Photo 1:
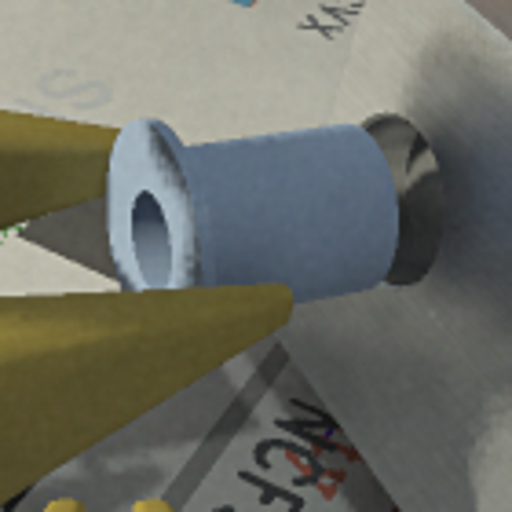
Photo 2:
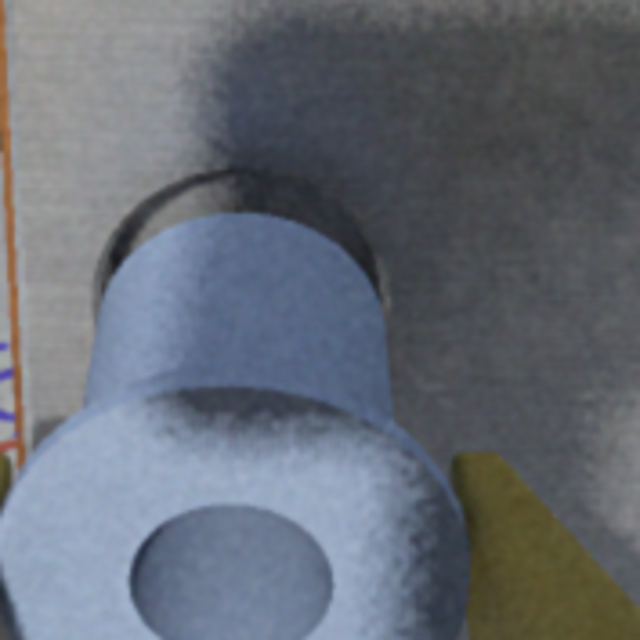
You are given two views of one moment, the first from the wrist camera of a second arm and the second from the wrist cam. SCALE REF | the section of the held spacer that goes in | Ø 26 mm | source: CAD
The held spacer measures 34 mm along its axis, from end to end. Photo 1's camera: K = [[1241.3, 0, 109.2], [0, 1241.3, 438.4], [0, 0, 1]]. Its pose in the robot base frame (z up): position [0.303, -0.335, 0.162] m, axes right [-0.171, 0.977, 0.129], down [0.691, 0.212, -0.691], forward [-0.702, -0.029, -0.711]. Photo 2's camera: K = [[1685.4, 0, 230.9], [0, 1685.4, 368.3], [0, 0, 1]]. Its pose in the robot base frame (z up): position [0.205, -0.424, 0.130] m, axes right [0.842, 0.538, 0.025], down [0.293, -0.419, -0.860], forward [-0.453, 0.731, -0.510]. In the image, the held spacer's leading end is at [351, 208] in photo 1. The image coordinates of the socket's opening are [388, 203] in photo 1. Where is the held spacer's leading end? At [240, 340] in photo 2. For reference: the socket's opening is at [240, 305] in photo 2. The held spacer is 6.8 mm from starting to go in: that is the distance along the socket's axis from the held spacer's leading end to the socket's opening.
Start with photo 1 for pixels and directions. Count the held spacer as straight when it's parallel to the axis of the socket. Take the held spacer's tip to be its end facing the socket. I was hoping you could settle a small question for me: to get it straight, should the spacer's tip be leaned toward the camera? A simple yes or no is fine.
No
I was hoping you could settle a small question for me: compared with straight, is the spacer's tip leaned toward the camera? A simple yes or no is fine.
Yes
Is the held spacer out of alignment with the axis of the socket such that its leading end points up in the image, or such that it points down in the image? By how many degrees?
1° up
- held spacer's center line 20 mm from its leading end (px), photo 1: [235, 227]
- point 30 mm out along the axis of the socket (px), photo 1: [219, 229]
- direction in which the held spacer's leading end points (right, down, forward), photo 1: [0.93, -0.20, 0.31]
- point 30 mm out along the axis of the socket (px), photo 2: [243, 488]
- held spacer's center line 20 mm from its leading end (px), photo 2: [235, 472]
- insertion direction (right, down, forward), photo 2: [0.00, -0.51, 0.86]
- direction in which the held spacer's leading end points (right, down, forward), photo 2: [0.03, -0.54, 0.84]
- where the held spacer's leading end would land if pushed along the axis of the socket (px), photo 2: [240, 304]
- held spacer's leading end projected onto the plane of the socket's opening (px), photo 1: [387, 202]
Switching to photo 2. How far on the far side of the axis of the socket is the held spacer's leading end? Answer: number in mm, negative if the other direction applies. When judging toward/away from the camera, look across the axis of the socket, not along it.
0
